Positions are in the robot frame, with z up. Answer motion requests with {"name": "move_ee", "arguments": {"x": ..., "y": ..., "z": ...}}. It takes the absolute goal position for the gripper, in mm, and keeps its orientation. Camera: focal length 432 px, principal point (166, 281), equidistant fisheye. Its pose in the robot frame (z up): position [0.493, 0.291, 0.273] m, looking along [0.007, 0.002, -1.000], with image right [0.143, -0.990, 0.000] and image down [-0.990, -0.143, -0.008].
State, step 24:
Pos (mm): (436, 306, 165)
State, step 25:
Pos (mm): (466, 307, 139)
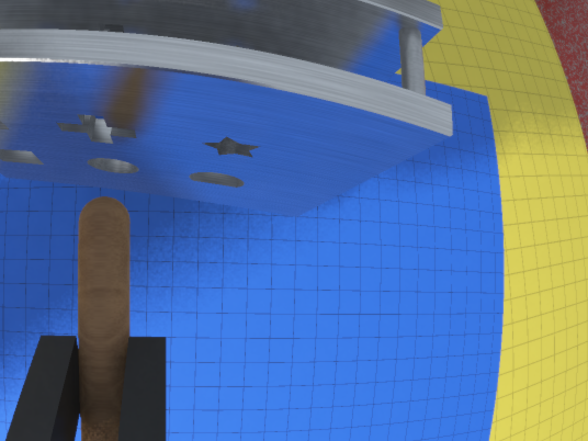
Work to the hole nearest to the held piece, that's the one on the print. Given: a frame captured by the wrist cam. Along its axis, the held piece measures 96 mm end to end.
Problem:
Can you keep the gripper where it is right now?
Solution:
{"name": "move_ee", "arguments": {"x": 466, "y": 307, "z": 139}}
